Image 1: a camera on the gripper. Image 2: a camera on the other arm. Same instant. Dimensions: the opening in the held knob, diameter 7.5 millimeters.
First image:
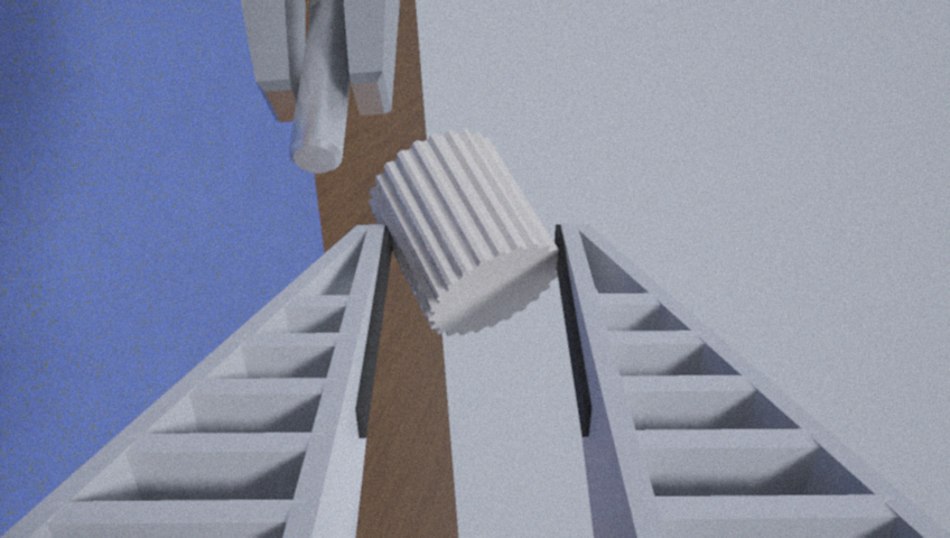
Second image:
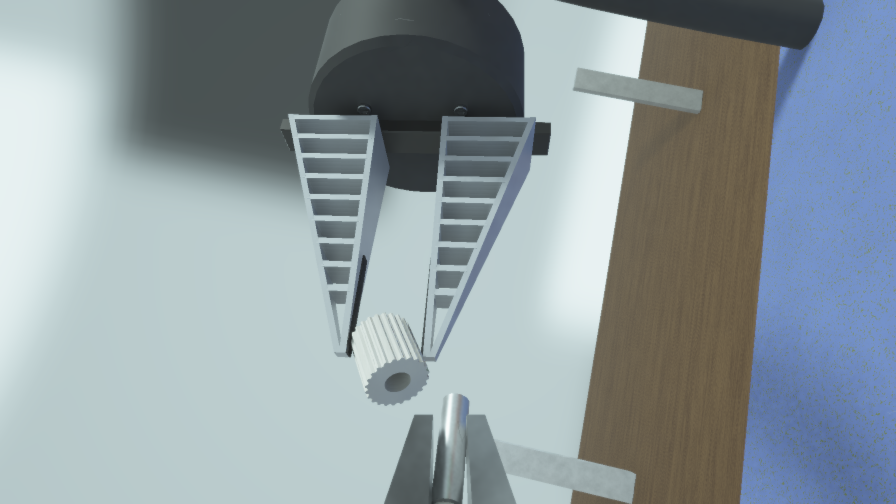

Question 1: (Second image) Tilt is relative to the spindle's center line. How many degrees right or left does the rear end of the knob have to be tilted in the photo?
25° right.

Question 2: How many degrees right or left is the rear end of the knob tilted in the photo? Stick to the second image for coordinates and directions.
25° left.

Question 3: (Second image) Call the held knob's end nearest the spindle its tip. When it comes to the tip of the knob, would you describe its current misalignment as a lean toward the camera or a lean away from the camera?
Toward

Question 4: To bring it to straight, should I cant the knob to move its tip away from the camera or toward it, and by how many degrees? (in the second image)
Tip away from the camera, 6°
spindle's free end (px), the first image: (314, 159)
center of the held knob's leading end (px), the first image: (433, 179)
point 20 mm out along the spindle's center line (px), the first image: (298, 284)
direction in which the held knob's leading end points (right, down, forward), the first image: [-0.44, -0.77, 0.46]
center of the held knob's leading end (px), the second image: (397, 382)
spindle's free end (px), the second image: (456, 399)
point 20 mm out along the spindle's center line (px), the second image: (461, 343)
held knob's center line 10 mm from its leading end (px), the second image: (388, 357)
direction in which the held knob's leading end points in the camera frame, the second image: [0.35, 0.55, -0.76]
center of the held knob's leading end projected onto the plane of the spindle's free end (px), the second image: (395, 394)
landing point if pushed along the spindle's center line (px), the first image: (433, 156)
